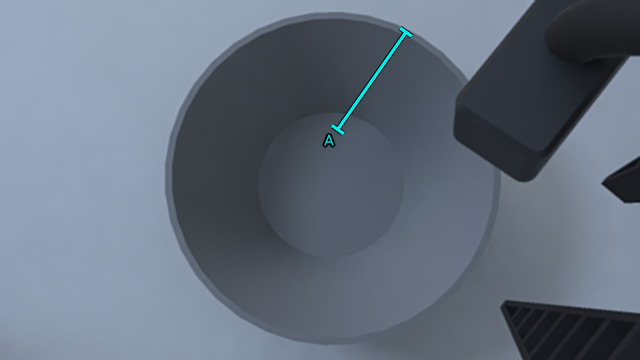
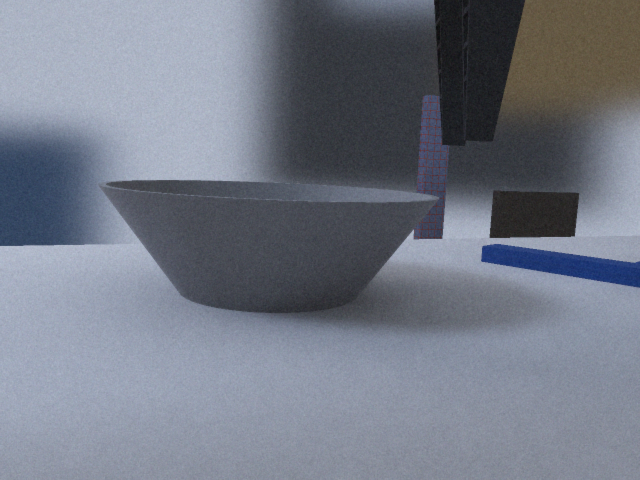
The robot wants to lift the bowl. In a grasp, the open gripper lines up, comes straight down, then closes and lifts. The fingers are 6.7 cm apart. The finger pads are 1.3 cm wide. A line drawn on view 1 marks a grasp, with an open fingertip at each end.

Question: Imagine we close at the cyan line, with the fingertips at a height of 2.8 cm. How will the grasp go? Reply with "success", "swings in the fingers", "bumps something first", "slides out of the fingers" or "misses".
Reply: swings in the fingers
